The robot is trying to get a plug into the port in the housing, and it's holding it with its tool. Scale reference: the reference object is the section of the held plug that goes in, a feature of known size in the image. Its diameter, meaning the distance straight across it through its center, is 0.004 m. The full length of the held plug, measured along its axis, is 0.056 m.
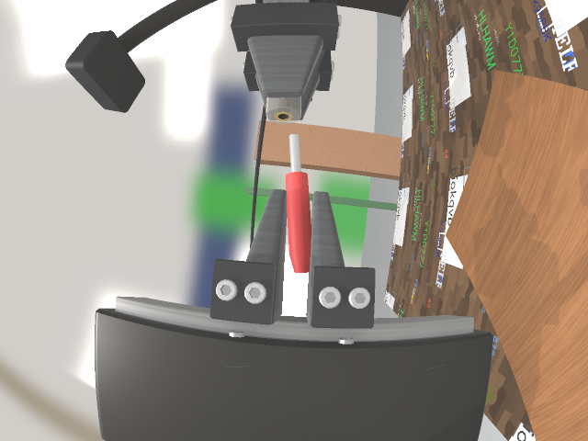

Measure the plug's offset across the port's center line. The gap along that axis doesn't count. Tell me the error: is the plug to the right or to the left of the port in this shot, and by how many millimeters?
To the right, 5 millimeters

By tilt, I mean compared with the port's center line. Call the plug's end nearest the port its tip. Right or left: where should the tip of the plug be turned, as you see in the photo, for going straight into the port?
right
